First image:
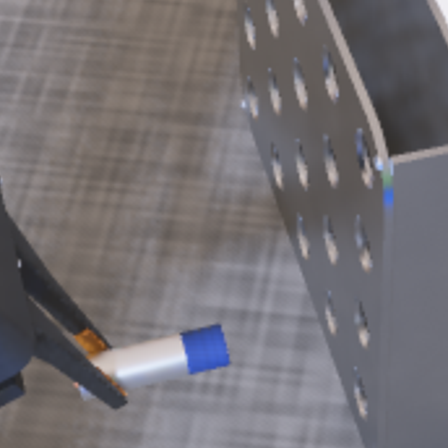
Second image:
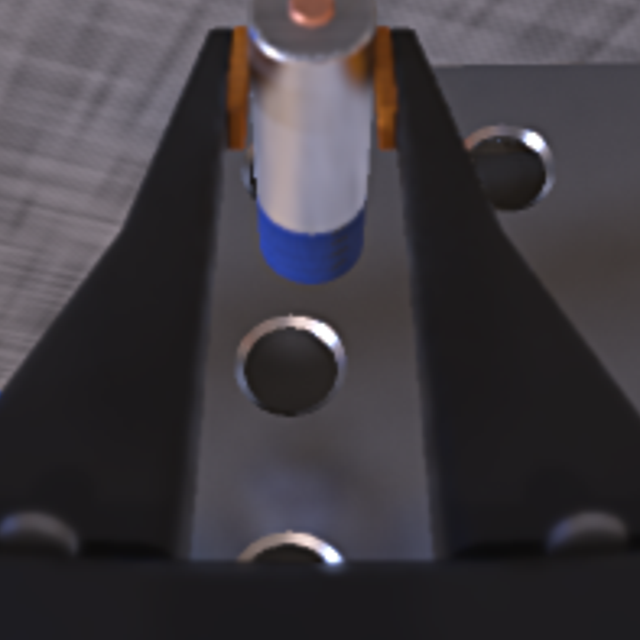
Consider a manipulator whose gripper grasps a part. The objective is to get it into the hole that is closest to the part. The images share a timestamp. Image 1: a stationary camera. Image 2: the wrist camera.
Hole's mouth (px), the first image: (361, 323)
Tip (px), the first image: (225, 344)
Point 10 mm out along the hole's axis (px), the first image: (332, 329)
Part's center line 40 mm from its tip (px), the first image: (107, 372)
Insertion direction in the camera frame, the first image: [0.97, -0.21, 0.16]
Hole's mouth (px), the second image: (290, 365)
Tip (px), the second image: (311, 240)
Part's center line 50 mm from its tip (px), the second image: (311, 10)
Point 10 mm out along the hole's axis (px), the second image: (289, 341)
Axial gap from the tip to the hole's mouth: 46 mm
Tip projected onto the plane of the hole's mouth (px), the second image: (311, 366)
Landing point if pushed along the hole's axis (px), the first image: (358, 315)

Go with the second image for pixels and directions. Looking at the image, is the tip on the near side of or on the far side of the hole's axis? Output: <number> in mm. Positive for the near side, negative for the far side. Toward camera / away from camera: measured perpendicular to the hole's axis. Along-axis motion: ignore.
0

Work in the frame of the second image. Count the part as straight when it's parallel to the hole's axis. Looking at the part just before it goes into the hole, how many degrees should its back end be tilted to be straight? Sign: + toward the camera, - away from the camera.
+2.2°

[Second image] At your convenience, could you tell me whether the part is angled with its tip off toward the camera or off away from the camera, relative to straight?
Toward

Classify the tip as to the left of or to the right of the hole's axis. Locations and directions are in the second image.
Right

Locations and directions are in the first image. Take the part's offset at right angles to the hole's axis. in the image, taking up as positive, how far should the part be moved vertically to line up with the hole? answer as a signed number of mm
-3 mm

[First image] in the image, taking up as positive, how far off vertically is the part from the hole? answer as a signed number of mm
+3 mm
